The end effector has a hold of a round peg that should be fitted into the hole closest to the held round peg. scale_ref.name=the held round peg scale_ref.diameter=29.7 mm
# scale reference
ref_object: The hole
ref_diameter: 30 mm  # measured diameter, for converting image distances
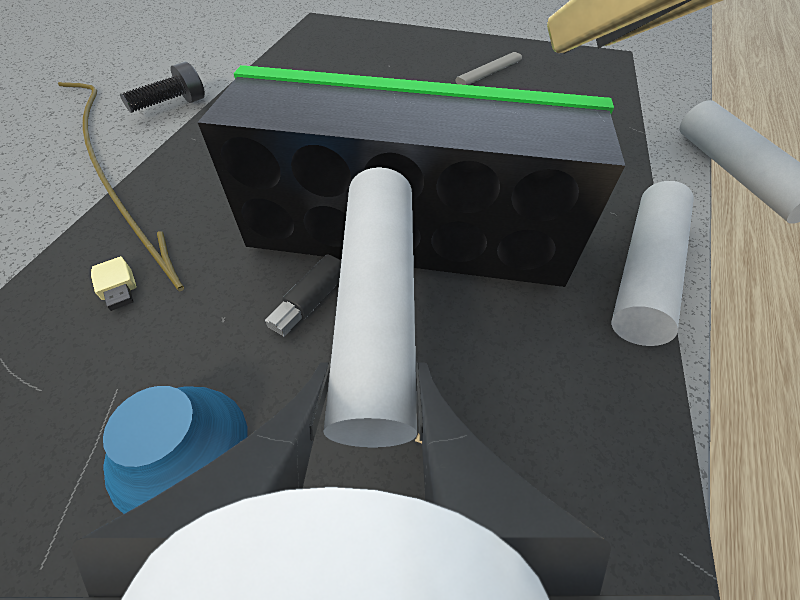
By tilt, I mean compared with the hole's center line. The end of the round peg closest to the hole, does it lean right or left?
It leans left.
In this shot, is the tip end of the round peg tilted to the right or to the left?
It's tilted to the left.
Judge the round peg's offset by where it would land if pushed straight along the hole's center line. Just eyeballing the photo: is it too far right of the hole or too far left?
It's too far left.
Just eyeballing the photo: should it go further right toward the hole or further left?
It should go further right.
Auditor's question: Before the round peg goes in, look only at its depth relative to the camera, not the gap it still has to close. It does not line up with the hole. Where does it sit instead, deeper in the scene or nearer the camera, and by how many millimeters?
Deeper in the scene, 2 mm
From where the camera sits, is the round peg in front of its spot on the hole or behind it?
behind
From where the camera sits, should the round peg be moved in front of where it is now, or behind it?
in front
